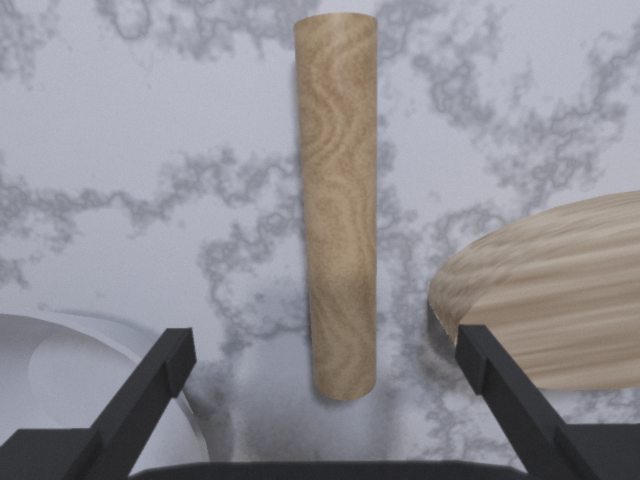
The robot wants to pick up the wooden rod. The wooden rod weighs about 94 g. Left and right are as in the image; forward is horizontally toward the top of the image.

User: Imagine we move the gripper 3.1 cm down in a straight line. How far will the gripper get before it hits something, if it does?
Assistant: All the way
